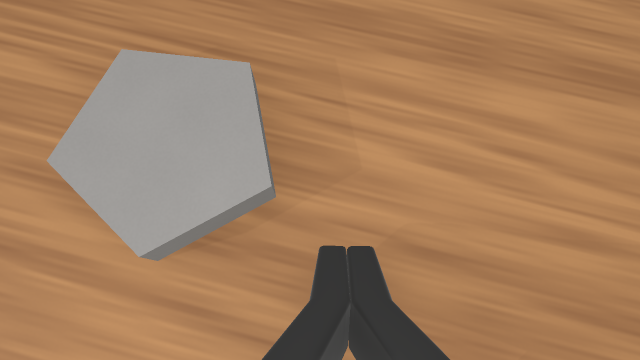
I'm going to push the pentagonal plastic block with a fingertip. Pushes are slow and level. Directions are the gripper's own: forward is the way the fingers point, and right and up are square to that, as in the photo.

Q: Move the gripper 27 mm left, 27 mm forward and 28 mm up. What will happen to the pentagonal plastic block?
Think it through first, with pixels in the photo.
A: The push goes from [345, 271] to [250, 128].
In the photo, it goes mostly up.
The center of mass is at [174, 146].
The push's line passes right of the center of mass.
Pushing up, right of the center of mass, turns it counterclockwise.
Answer: It slides, and turns counterclockwise by about 30° (seen from above).

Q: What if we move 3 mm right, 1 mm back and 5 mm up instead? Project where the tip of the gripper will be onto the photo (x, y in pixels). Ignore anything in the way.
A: [358, 259]
